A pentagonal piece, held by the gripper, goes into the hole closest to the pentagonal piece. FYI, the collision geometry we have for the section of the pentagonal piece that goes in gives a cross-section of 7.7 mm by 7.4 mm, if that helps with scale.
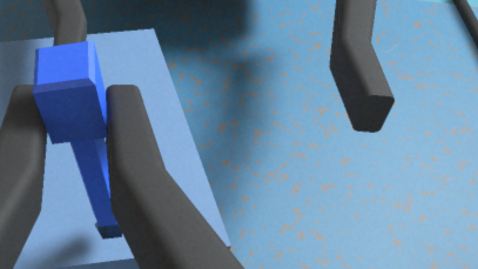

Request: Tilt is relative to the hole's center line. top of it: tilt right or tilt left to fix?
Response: right
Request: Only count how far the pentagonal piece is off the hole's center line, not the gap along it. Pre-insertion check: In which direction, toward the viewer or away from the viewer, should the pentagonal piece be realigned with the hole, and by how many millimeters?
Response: Away from the viewer, 1.2 mm
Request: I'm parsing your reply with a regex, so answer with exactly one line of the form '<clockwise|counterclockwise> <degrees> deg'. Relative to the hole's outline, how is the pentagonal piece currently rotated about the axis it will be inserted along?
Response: clockwise 8 deg
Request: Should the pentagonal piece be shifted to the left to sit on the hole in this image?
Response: No
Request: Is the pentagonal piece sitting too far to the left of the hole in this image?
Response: Yes
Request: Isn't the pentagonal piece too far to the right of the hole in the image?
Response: No
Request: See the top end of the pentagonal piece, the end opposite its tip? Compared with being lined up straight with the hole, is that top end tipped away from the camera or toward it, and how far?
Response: Toward the camera, 4 degrees.
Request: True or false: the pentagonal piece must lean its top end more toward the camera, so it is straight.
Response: False
